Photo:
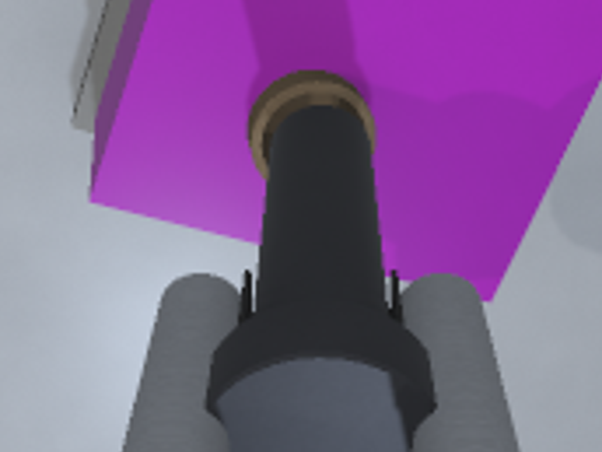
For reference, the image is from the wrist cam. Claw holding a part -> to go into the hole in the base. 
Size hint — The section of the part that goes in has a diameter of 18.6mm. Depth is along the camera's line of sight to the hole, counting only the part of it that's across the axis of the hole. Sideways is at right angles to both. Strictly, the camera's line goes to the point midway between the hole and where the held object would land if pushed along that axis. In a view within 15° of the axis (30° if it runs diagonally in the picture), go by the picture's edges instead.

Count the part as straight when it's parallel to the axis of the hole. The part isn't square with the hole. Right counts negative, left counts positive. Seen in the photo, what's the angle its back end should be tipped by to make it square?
-9.6°

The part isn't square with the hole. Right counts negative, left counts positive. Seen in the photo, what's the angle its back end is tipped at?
9.6°

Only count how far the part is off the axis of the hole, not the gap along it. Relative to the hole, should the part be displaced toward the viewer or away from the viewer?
Away from the viewer

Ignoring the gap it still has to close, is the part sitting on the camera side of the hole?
Yes

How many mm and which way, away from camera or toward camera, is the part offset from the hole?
2 mm toward the camera.
